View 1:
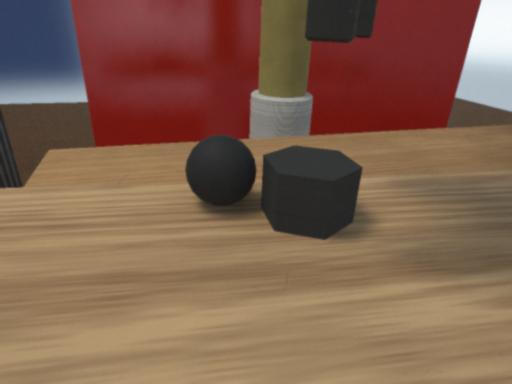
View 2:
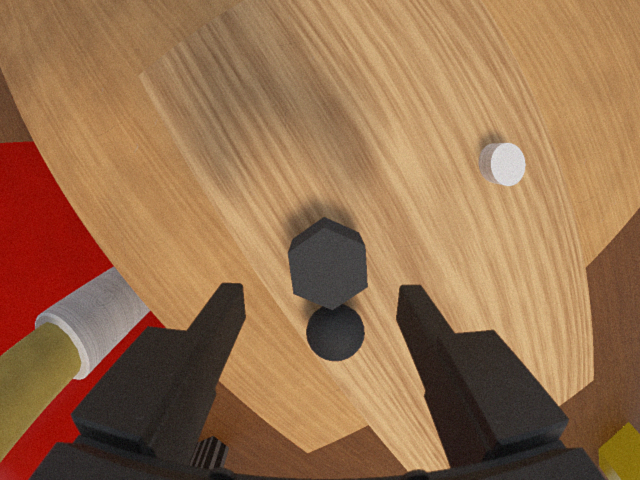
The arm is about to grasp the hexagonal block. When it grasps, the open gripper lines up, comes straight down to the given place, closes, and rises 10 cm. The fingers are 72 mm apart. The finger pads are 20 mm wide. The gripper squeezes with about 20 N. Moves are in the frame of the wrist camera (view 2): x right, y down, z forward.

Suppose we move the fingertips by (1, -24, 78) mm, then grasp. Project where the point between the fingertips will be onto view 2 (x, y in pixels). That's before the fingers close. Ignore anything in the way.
(321, 247)

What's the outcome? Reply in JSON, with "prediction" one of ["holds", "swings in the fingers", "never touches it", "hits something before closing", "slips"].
{"prediction": "holds"}

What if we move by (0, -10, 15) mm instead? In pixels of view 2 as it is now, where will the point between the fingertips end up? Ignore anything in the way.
(320, 278)

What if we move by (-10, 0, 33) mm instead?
(303, 291)

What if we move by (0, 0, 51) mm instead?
(320, 286)

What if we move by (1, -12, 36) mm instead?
(321, 269)
